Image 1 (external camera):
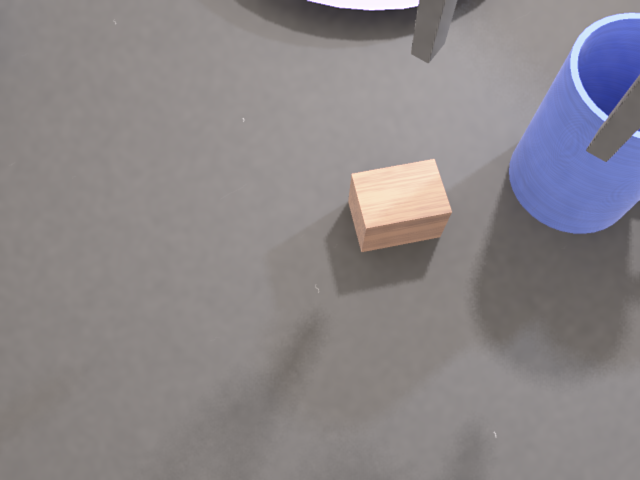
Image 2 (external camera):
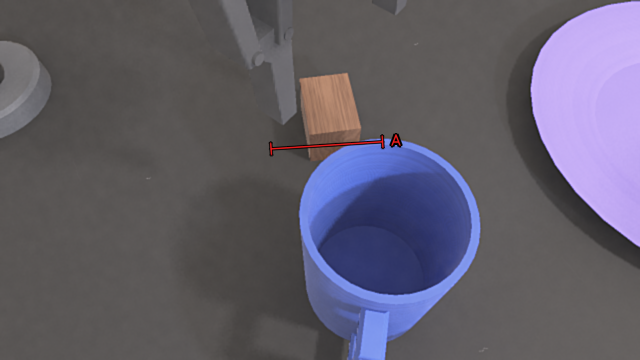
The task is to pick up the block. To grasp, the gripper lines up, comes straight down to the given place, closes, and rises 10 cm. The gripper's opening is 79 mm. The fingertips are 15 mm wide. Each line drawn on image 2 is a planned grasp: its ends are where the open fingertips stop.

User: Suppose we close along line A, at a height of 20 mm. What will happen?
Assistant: It's held firmly, and lifts cleanly.

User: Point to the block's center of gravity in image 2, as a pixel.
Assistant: [328, 117]
